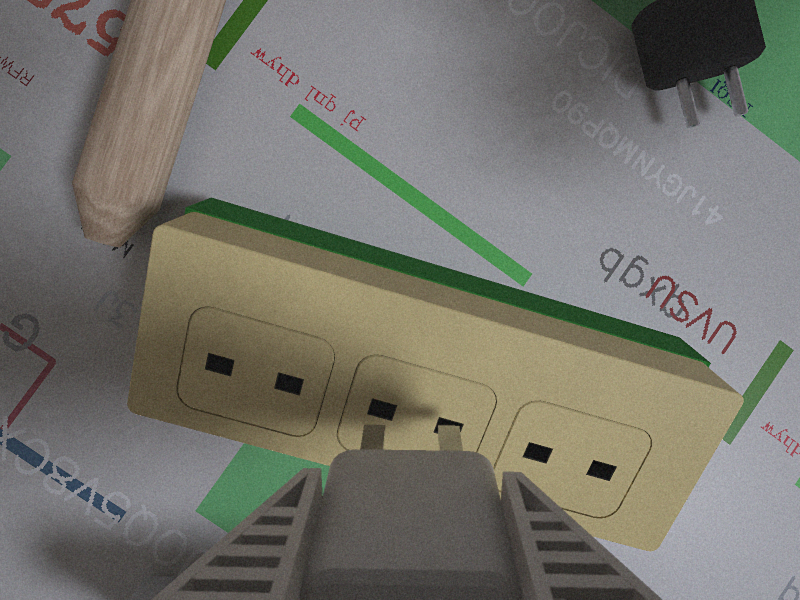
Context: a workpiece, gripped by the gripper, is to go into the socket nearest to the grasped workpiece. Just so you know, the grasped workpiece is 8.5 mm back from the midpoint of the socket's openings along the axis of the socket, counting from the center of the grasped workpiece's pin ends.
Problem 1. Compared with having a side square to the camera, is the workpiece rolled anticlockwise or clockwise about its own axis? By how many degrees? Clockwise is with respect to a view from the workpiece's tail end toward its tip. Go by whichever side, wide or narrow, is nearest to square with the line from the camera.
0 degrees

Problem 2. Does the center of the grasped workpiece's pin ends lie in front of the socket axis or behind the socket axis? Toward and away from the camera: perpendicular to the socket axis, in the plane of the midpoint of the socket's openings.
in front

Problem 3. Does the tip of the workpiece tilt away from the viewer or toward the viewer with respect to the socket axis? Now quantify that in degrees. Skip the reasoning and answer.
0 degrees

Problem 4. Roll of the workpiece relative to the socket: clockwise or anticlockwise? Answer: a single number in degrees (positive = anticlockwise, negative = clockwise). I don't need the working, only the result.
17

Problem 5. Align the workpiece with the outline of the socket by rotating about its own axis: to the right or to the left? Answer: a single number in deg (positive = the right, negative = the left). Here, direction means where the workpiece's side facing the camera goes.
17
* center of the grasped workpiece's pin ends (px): [411, 430]
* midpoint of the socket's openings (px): [415, 419]
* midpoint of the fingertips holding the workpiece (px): [411, 496]
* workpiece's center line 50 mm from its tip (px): [410, 568]
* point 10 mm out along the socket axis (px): [415, 437]
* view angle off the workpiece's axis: 34 degrees
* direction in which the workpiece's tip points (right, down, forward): [0.02, -0.31, 0.95]
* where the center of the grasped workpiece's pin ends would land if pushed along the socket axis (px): [411, 414]
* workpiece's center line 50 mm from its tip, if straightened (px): [410, 569]
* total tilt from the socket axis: 0 degrees
